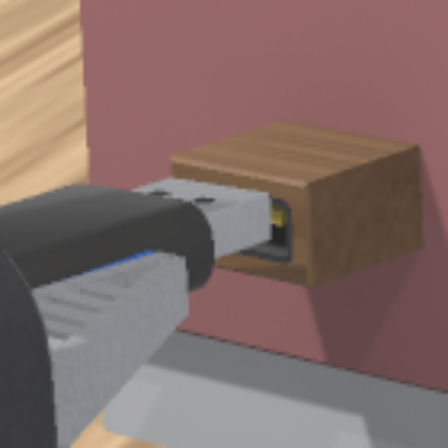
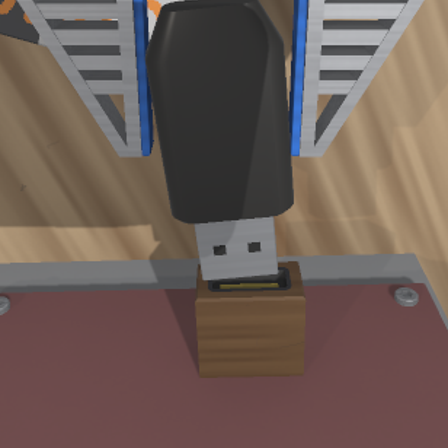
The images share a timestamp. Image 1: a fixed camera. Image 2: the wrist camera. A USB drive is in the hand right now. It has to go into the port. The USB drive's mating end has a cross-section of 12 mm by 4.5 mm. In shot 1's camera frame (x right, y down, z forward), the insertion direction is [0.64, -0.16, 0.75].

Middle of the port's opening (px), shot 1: [238, 222]
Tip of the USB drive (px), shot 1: [220, 208]
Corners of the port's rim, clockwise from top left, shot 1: [189, 187], [285, 207], [287, 257], [191, 236]
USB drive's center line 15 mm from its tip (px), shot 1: [116, 242]
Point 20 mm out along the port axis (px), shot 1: [87, 274]
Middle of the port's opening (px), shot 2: [249, 279]
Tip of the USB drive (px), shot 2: [240, 269]
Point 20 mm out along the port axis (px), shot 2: [247, 172]
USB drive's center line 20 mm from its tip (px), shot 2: [227, 159]
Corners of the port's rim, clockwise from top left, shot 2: [212, 271], [284, 269], [287, 287], [212, 289]
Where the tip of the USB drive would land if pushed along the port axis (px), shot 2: [240, 288]
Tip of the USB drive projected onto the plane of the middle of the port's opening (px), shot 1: [248, 198]
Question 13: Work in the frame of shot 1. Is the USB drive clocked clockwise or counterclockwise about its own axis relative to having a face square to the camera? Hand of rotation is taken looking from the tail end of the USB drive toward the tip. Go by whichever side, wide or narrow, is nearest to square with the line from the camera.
Clockwise
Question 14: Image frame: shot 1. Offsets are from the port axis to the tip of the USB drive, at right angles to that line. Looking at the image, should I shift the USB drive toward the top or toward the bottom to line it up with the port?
Shift it toward the bottom of the image.
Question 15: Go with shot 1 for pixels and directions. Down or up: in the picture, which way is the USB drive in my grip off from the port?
up
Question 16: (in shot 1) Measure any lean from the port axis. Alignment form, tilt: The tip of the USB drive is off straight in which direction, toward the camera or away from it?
The tip is off straight by 4.9° away from the camera.
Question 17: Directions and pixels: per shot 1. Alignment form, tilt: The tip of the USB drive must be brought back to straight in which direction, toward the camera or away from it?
The tip must be brought back 4.9° toward the camera.
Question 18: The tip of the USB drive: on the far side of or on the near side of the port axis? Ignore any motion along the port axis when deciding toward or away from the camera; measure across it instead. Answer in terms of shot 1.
Near side
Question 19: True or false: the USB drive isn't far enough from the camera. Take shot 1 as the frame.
True
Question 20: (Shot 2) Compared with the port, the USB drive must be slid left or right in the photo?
Right
